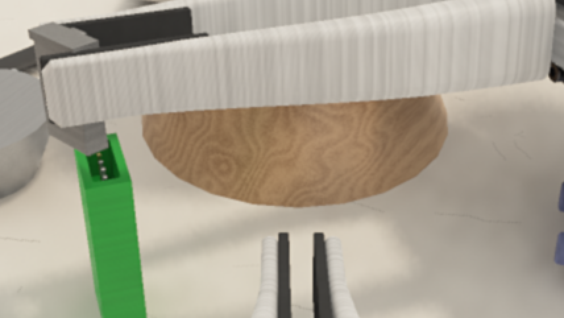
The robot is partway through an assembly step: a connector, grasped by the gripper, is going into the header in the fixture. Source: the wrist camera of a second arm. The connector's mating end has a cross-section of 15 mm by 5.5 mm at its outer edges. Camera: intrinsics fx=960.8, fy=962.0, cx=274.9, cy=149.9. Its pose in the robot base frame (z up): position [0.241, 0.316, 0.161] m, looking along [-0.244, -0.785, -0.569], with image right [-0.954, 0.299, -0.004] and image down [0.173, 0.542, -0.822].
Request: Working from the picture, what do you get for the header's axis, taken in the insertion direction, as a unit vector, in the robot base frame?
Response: [0.00, 0.00, -1.00]

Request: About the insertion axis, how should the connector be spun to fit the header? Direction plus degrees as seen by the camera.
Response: CW 27°

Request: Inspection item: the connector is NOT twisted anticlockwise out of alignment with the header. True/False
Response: False

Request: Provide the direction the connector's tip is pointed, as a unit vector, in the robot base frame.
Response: [0.01, 0.13, -0.99]

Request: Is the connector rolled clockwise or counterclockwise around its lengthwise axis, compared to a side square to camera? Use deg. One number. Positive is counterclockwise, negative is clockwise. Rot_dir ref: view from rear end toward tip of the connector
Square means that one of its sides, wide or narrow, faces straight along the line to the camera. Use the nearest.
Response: 30

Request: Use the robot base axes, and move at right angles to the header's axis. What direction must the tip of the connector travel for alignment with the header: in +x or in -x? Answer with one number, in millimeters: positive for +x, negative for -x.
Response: -4.5

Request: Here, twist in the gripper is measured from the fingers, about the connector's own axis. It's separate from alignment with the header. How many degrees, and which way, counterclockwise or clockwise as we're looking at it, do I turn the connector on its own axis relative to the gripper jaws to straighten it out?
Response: 27 degrees clockwise

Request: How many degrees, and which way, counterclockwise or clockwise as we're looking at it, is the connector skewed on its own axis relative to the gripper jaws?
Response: 27 degrees counterclockwise

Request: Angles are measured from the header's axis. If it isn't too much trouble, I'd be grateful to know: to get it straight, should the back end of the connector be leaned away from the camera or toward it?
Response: Toward

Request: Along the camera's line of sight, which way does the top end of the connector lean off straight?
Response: Away from the camera

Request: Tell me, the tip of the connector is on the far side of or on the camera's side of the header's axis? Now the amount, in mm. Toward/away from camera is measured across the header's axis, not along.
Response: camera's side, 2.8 mm

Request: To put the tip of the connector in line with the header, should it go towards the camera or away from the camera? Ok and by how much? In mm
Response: away, 2.8 mm
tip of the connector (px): (78, 141)
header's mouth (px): (101, 159)
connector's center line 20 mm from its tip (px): (64, 52)
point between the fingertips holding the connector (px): (40, 74)
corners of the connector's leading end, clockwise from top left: (47, 134), (69, 126), (109, 147), (87, 156)
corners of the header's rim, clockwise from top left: (82, 143), (109, 138), (121, 177), (92, 182)
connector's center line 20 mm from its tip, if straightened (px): (65, 58)
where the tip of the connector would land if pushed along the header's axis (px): (82, 169)
